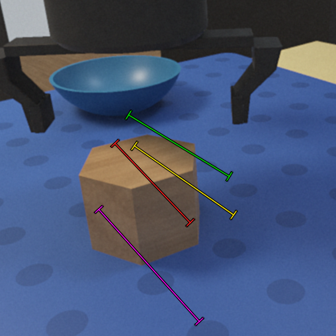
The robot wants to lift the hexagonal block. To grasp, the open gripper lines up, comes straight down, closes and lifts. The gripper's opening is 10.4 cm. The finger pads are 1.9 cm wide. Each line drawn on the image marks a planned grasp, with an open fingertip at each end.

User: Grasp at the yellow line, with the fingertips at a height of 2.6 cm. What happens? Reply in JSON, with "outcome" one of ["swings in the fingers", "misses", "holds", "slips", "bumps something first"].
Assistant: {"outcome": "holds"}
